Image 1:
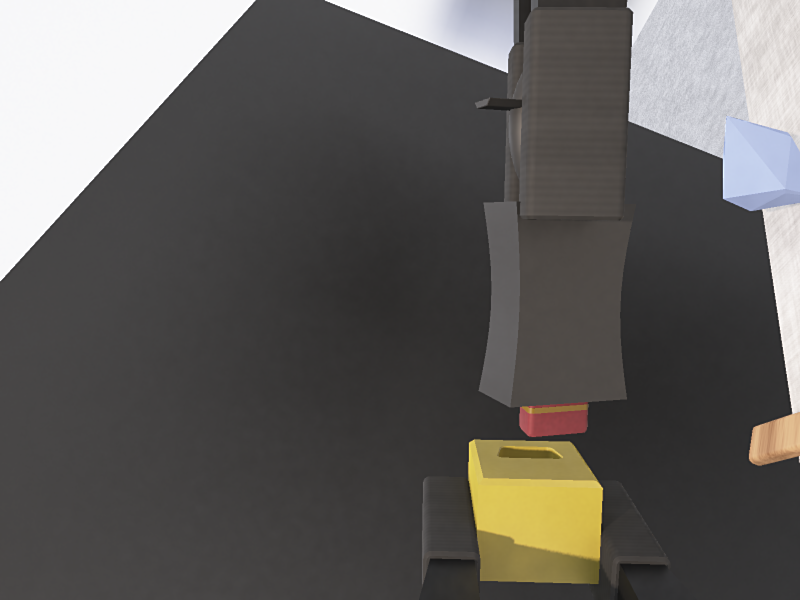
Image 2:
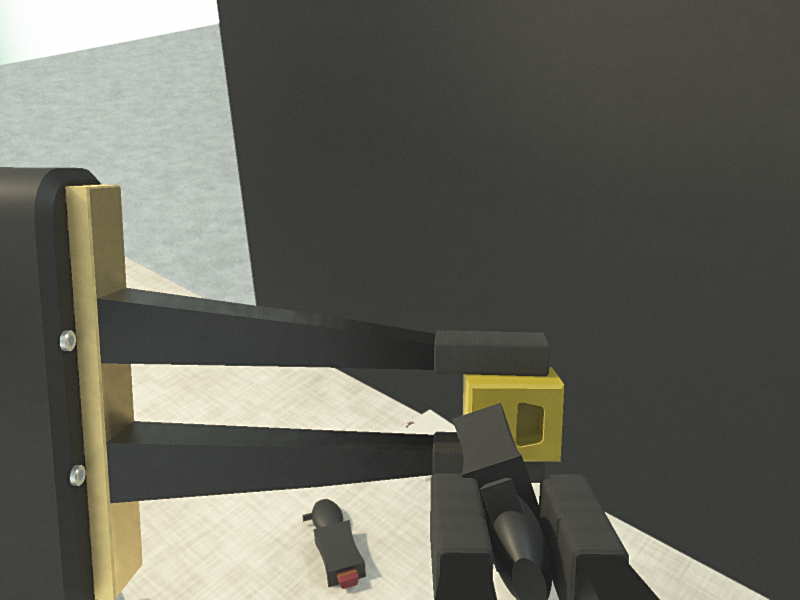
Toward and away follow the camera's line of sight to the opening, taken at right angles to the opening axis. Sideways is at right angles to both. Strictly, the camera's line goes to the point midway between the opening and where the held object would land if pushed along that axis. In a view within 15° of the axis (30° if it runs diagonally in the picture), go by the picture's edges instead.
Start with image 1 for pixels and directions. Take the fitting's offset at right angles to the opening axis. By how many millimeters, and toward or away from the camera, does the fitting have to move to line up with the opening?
10.0 mm away from the camera.
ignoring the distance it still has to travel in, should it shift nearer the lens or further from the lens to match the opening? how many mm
further from the lens, 10.0 mm
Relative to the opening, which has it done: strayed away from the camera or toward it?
toward
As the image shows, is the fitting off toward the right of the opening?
Yes
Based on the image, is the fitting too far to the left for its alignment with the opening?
No
